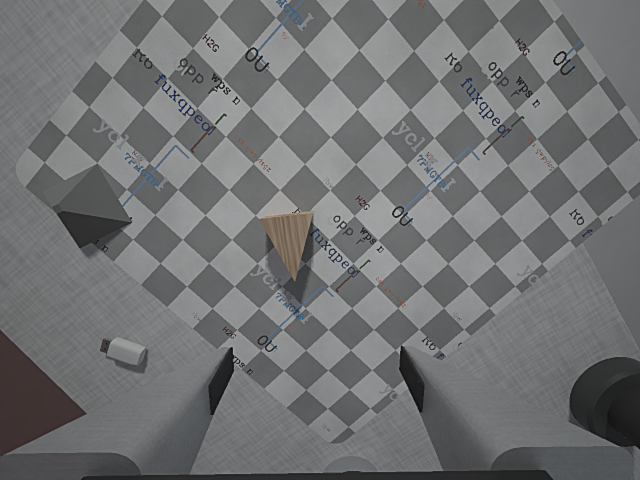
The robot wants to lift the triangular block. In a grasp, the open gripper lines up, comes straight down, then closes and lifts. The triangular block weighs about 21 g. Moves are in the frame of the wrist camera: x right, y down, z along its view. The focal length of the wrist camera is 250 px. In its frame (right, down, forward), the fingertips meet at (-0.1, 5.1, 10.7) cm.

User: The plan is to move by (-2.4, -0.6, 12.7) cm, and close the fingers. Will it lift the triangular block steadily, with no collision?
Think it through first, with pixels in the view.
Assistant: Open fingertips: (255, 287) and (330, 287)
Their height above the table: 0.6 cm
Way in: clear.
Between the pads: nothing. They close 0.8 cm to the side of it.
Answer: No.

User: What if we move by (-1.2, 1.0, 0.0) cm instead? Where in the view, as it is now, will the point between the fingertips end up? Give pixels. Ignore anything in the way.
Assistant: (289, 382)

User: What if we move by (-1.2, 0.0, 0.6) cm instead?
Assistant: (291, 352)

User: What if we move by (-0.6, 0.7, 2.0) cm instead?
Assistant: (305, 353)

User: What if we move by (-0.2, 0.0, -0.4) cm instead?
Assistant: (313, 363)
